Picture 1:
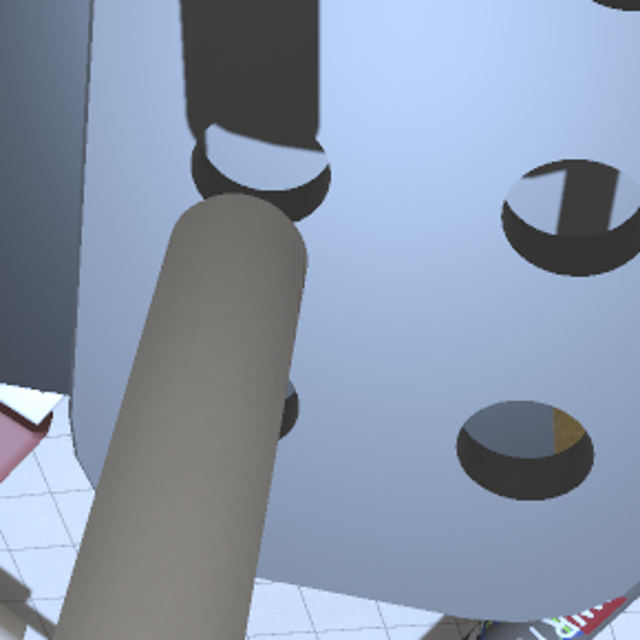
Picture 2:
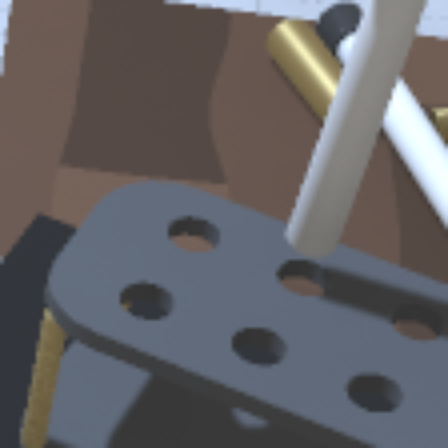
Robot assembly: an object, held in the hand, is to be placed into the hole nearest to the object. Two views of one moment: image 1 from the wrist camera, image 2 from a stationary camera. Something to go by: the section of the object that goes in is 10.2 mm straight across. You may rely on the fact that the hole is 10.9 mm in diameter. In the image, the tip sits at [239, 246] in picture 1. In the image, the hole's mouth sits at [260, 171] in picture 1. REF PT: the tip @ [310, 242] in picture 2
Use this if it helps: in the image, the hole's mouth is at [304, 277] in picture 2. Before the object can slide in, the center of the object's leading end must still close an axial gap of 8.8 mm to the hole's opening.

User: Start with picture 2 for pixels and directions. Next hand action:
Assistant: Swing the object's tail end 4 deg left, pivoting on its tip. Shift the object 0.5 mm right and 0.7 mm towards the camera. Then slide it straight in.
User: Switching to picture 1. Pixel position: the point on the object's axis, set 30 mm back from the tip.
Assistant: [174, 531]
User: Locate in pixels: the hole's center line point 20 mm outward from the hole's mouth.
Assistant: [229, 341]
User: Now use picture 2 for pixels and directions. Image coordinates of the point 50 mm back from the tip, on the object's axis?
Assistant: [380, 47]
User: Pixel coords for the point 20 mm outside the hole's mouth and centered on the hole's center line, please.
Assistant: [323, 202]
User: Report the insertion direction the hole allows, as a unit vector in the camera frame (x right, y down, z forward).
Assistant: [-0.02, 0.73, 0.68]
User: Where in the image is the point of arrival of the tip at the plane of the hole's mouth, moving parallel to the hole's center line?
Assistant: [302, 274]
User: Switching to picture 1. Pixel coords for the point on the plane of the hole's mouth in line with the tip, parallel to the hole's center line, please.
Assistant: [252, 176]
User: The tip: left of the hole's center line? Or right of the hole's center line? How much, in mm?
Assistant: left, 0.5 mm
